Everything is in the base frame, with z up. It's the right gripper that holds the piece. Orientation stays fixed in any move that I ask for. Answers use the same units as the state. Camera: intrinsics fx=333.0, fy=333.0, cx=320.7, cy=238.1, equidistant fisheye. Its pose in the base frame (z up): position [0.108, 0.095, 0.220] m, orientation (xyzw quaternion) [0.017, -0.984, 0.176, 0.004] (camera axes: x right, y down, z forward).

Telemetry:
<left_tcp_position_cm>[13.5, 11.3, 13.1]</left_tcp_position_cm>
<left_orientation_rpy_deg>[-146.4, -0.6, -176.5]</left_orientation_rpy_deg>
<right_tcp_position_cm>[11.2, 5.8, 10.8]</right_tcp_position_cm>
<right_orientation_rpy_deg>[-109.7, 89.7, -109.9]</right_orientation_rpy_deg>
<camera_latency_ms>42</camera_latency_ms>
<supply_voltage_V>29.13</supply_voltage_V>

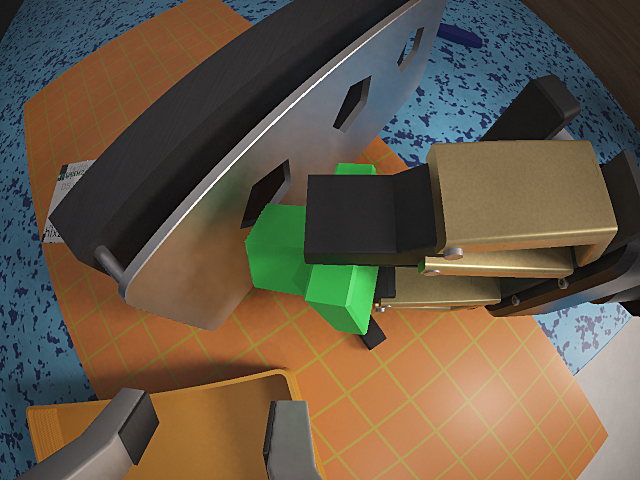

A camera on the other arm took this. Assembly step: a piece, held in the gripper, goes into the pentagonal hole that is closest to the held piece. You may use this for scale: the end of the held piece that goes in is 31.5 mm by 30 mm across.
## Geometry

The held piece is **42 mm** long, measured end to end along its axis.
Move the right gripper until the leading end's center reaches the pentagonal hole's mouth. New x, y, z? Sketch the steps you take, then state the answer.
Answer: Now at [11.2, 5.8, 10.8]
Move by [0.0, -2.0, 0.2]
x: 11.2 + 0.0 = 11.2
y: 5.8 - 2.0 = 3.8
z: 10.8 + 0.2 = 11.0
Answer: [11.2, 3.8, 11.0]
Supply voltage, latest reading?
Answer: 29.13 V
